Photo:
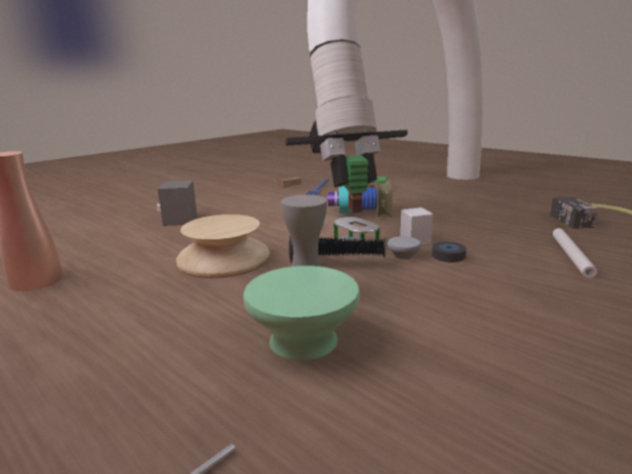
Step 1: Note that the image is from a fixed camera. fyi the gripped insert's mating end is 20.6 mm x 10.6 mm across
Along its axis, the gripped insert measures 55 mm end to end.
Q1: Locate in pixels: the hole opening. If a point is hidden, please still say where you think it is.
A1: (357, 224)
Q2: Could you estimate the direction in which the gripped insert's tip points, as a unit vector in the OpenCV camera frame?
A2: [0.02, 0.93, 0.37]
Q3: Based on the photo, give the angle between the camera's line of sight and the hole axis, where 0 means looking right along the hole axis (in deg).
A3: 72°
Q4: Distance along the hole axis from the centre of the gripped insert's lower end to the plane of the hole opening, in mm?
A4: 17 mm
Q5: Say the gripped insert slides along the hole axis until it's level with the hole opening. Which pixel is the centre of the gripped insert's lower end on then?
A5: (355, 224)
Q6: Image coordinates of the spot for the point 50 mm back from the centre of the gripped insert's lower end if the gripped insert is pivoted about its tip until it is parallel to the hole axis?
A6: (355, 162)
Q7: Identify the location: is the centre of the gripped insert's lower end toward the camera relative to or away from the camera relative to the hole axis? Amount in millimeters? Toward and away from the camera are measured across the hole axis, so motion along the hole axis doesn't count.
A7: Hard to tell from this view: somewhere between 11 mm toward and 4 mm away. A closer look or another angle would help.
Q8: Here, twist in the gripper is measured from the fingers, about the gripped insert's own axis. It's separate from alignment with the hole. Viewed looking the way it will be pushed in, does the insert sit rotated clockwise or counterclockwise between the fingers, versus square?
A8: clockwise
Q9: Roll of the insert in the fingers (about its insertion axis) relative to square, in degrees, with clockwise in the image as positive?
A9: 10°
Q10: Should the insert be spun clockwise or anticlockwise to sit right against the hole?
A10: anticlockwise
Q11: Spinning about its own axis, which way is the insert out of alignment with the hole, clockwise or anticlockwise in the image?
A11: It's out clockwise.
